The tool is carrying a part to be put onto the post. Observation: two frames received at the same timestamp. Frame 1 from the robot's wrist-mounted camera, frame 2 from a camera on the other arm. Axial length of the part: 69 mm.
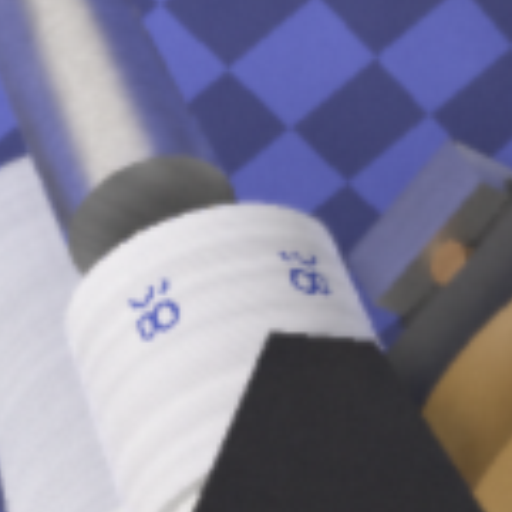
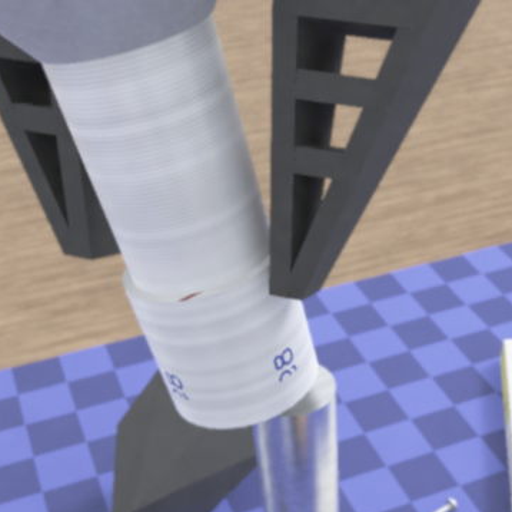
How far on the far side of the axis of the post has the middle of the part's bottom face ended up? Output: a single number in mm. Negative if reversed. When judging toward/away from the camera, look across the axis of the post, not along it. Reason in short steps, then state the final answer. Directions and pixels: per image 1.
Image 1: leading end at (201, 293), post at (153, 226)
Image 2: leading end at (246, 382), post at (291, 386)
Let g be the gap along the axis, d the offset away from image 1's camera, and s the offset to the right in image 1
s ≈ 1.0 mm
In image 1 it looks 5.8 mm out along the axis: 0.69 g + 0.72 d = 5.8
In image 2 it looks -6.1 mm across the axis (right is positive): -1.0 d - 0.01 s = -6.1
Solving: g = 2.1 mm, d = 6.1 mm
=> 6.1

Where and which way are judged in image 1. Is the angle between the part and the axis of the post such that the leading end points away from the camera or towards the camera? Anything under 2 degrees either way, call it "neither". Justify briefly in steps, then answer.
Leading end at (201, 293)
10 mm back along its center line: (245, 406)
If it were straight, that would be at (249, 389)
The difference has a component of 16.5 px away from the camera
At about 9.37 px/mm, that's 16.5 / 9.37 = 1.8 mm
Its back end leans asin(1.8 / 10) = 10° that way, so its leading end points towards the camera
=> Towards

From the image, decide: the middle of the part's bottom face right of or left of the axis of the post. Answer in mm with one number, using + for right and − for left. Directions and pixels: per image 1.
1.0

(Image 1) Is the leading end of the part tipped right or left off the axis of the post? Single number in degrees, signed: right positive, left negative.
4
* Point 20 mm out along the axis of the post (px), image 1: (251, 427)
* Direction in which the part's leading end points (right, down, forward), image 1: [-0.34, -0.65, 0.68]
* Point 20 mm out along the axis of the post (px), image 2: (281, 256)
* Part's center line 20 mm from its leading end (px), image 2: (199, 246)
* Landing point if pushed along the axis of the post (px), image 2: (248, 394)
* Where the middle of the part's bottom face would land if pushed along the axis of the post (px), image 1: (192, 275)

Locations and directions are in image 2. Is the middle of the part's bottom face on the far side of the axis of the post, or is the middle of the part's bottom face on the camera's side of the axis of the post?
Camera's side

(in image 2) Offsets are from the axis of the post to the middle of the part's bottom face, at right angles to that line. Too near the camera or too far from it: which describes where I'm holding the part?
Too near the camera.
